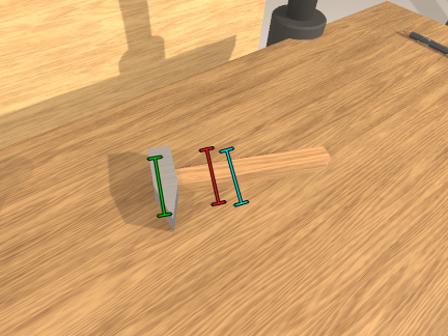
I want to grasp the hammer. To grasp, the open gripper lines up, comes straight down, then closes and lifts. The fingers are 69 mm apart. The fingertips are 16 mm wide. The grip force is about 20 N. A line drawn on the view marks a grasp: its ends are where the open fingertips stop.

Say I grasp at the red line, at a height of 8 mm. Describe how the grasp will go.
It's held firmly, and lifts cleanly.
